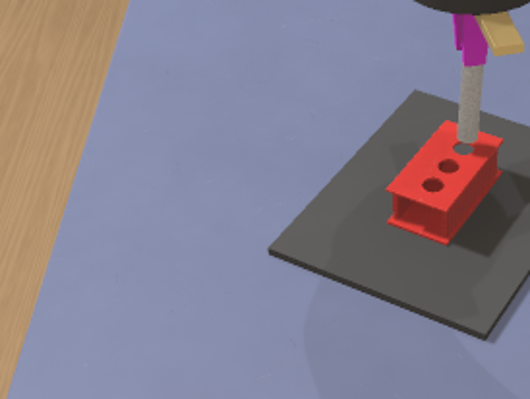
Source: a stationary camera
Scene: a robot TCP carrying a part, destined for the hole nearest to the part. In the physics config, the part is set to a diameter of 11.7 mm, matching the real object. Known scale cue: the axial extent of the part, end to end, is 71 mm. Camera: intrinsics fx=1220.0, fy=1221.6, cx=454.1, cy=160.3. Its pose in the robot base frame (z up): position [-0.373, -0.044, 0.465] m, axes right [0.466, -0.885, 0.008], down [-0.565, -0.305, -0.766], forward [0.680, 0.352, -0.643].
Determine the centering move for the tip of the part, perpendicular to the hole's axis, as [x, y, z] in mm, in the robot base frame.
[-1.3, 1.5, 0.0]

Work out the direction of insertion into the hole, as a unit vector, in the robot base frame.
[0.00, 0.00, -1.00]

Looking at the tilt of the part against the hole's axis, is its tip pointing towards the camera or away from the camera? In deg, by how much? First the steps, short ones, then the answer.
If it were straight, the part would be seen about 51° from end-on
It's seen about 57° from end-on
Its tail end leans 57 - 51 = 6° away from the camera, so its tip points towards the camera
=> 6° towards

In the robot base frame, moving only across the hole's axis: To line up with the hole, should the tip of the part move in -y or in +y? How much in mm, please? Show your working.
Move right ≈ -2.0 mm, along [0.45, -0.89, 0.00]
Move away from the camera ≈ -0.5 mm, along [0.89, 0.45, 0.00]
y: -2.0 × -0.89 + -0.5 × 0.45 = 1.6 mm
=> 1.6 mm +y

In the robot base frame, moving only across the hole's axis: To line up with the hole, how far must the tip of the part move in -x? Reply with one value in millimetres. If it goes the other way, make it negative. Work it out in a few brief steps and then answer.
Move right ≈ -2.0 mm, along [0.45, -0.89, 0.00]
Move away from the camera ≈ -0.5 mm, along [0.89, 0.45, 0.00]
x: -2.0 × 0.45 + -0.5 × 0.89 = -1.3 mm
=> 1.3

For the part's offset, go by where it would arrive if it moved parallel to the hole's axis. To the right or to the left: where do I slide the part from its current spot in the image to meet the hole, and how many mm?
To the left, 2.0 mm

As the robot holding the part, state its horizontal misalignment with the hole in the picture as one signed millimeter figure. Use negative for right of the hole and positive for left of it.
-2.0 mm
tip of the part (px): x=467, y=137
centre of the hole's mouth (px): x=463, y=148
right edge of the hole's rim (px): x=474, y=148
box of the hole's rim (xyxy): [452, 141, 474, 154]
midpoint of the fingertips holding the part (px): x=470, y=56
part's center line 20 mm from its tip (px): x=469, y=107
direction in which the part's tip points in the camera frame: [-0.06, 0.82, 0.56]
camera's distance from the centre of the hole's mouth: 68.5 cm
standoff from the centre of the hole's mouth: 7.2 mm
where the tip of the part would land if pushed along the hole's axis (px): x=467, y=147
